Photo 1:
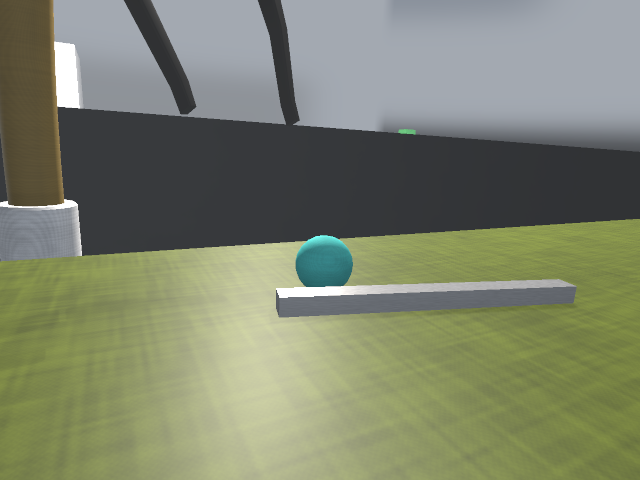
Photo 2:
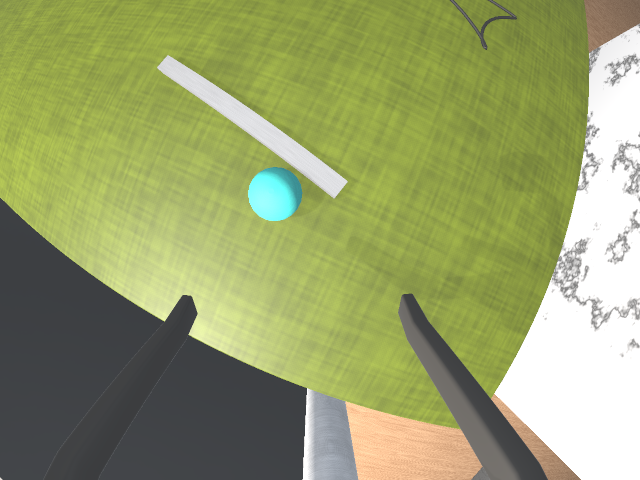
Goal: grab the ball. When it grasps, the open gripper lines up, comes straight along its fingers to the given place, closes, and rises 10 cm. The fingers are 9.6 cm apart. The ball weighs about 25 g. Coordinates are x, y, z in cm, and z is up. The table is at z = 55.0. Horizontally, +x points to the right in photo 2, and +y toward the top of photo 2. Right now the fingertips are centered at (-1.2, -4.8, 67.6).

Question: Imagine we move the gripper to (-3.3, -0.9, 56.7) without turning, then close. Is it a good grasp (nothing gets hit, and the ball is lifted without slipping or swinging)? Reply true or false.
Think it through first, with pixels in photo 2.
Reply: Open fingertips: (222, 224) and (337, 221)
Their height above the table: 1.7 cm
Way in: clear.
The fingers overlap it by 0.8 cm from their tips.
They only catch its edge, so the first finger pushes it aside.
Answer: false

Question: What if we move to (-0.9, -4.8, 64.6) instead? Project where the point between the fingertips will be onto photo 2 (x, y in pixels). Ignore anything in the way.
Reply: (303, 292)

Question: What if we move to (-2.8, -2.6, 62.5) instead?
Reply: (274, 248)

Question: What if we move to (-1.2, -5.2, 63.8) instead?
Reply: (299, 296)

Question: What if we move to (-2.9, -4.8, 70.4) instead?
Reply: (241, 328)
